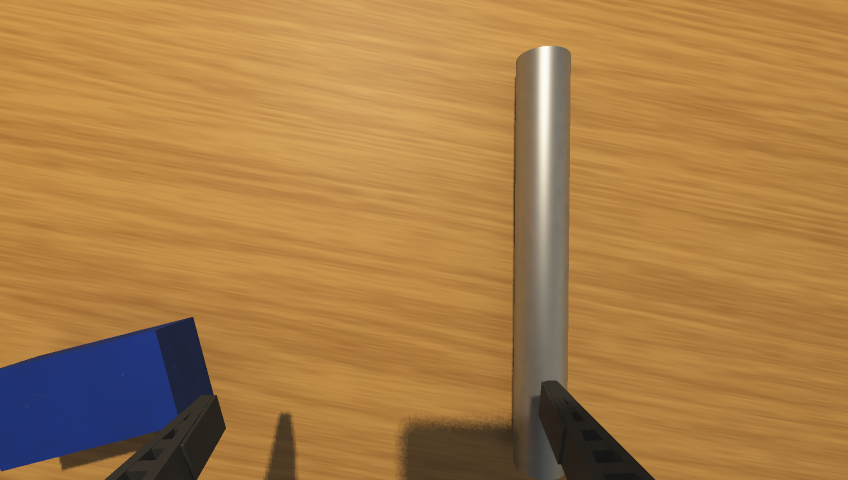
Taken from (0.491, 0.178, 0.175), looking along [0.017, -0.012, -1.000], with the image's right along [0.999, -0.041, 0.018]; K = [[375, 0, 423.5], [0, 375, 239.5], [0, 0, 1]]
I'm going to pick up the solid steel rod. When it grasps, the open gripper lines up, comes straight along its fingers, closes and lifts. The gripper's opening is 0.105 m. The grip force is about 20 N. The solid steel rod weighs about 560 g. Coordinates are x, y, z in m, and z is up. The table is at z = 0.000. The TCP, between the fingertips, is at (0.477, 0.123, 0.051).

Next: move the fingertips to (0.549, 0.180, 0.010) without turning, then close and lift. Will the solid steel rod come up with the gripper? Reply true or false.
true

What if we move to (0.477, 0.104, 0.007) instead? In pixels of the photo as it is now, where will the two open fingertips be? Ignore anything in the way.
(275, 406) and (509, 396)

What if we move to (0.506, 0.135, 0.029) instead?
(326, 349) and (594, 339)

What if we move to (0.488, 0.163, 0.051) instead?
(249, 287) and (567, 275)

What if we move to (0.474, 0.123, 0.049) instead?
(217, 408) and (529, 395)
